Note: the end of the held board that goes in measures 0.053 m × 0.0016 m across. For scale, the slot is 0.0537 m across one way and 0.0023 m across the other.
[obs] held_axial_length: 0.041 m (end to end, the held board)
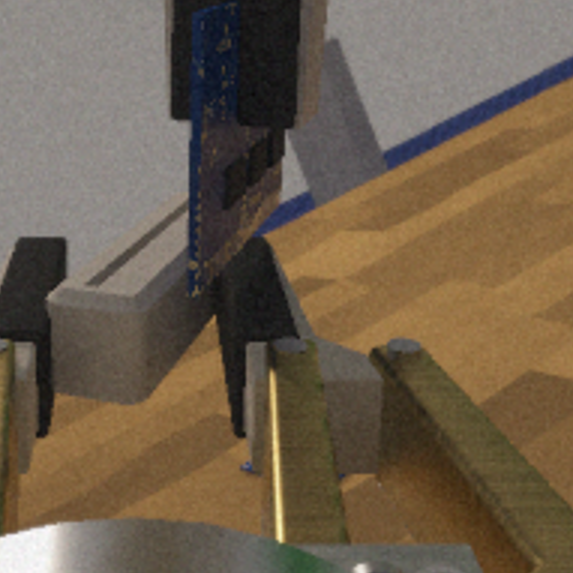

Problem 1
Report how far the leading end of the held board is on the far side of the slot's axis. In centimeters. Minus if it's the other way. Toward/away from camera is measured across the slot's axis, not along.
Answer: -0.44
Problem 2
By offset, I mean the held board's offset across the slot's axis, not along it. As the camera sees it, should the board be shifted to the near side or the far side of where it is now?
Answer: the far side
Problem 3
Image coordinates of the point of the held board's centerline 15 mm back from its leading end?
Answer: x=242, y=156
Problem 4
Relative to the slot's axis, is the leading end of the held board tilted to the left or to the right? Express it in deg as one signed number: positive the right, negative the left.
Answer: 0
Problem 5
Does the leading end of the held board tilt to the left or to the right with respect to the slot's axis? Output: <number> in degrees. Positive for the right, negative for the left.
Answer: 0
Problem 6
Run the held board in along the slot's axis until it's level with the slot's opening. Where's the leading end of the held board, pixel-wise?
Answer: x=240, y=245
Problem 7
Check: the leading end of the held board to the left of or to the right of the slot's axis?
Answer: right
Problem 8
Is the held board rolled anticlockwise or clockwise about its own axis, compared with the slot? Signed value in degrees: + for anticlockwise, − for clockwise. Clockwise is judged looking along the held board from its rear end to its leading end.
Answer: 0
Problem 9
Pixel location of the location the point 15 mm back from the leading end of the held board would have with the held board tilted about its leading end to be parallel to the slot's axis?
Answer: x=242, y=156
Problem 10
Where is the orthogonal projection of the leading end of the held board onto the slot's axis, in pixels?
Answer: x=151, y=234
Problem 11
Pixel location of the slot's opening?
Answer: x=151, y=235
